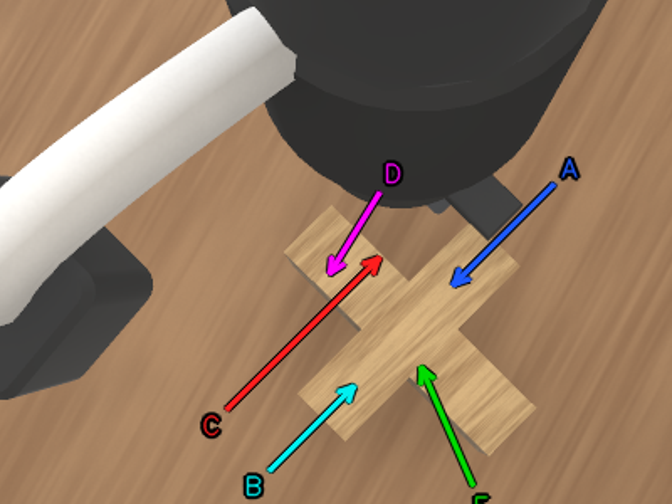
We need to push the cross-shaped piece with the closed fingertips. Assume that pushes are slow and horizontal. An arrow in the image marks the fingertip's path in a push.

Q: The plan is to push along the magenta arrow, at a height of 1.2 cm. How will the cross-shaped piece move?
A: It slides, and turns counterclockwise by about 20° (seen from above).
